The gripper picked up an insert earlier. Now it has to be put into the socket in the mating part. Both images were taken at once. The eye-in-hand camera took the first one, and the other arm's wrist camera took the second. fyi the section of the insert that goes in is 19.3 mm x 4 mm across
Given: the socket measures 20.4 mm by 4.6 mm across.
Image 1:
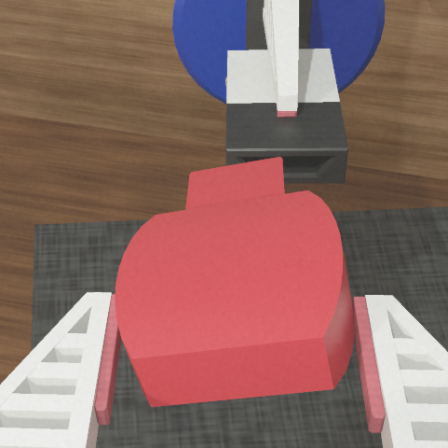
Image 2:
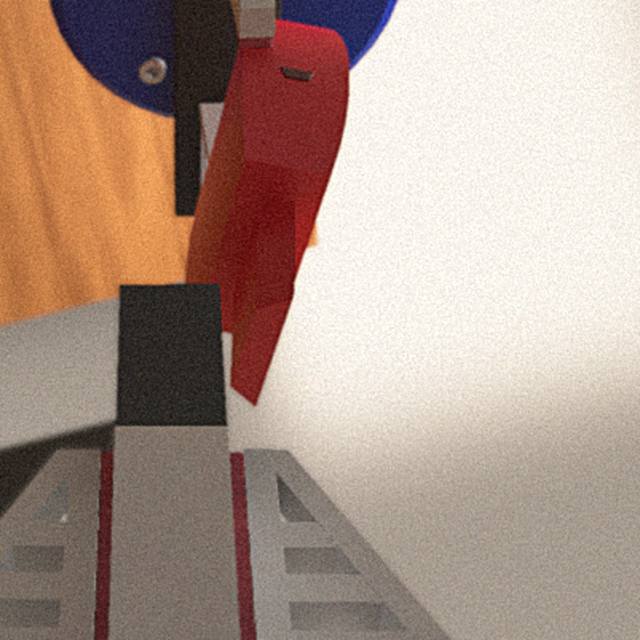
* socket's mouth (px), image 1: (285, 167)
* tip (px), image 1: (237, 172)
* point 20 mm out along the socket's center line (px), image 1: (290, 224)
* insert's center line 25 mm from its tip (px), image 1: (235, 246)
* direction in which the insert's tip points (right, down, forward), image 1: [0.12, -0.57, 0.81]
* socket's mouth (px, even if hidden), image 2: (170, 378)
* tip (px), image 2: (258, 352)
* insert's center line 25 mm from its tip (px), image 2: (261, 226)
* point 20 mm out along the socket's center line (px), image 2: (168, 259)
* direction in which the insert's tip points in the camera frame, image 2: [-0.14, 0.63, -0.76]
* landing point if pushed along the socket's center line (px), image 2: (266, 449)
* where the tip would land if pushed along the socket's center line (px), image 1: (237, 129)

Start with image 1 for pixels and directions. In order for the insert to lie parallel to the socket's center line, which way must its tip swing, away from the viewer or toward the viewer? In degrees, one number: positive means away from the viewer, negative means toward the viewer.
-4.3

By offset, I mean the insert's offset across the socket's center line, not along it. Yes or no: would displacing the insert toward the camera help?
No

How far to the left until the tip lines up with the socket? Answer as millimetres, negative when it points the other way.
-10

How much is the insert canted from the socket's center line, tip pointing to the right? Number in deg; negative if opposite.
0.6

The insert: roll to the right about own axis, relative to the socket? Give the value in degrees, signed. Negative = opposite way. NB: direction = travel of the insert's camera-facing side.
-11.8

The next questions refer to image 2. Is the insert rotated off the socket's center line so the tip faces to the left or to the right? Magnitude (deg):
4.2° left

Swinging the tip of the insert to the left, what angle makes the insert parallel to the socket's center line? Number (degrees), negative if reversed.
-4.2
